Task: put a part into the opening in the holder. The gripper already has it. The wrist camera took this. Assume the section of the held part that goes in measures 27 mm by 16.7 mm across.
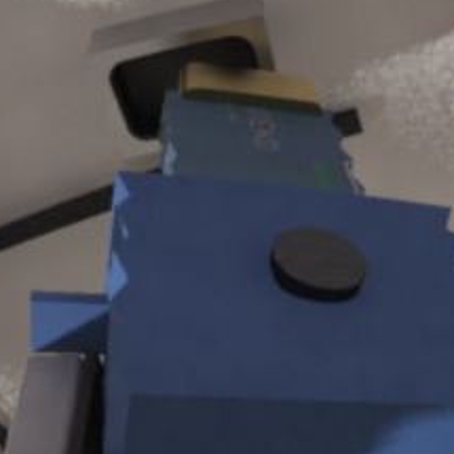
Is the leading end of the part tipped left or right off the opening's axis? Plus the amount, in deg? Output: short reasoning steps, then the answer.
Leading end at [241, 102]
50 mm back along its center line: [274, 255]
If it were straight, that would be at [246, 267]
The difference has a component of 26.9 px right
At about 6.45 px/mm, that's 26.9 / 6.45 = 4.2 mm
Its back end leans asin(4.2 / 50) = 5° that way, so its leading end points left
So: left, 5°
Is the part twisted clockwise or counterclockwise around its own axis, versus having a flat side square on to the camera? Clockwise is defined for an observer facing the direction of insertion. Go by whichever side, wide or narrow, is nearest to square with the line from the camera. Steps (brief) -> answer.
Across its leading end, its midline runs from [179, 95] to [301, 110]
Square to the camera, that would run from [180, 116] to [302, 89]
So it's rolled about 22° clockwise
So: clockwise
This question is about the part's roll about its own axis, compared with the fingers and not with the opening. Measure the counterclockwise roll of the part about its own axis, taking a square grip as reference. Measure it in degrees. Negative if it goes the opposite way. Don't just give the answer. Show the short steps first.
Across its leading end, its midline runs from [179, 95] to [301, 110]
Square in the fingers, that would run from [178, 110] to [302, 96]
So it's rolled about 15° clockwise
So: -15
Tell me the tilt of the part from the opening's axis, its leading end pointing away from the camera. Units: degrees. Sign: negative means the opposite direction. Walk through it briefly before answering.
If it were straight, the part would be seen about 31° from end-on
It's seen about 29° from end-on
Its back end leans 31 - 29 = 2° closer to the camera, so its leading end points farther from the camera
So: 2
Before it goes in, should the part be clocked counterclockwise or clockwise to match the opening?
counterclockwise
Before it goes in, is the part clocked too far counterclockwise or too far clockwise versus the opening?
clockwise
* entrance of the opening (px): [188, 90]
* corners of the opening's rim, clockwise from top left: [108, 68], [247, 36], [265, 112], [135, 140]
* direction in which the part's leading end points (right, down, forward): [-0.16, -0.75, 0.65]
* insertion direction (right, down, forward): [-0.07, -0.78, 0.62]
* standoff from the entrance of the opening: 6.3 mm
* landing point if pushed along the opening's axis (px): [240, 87]
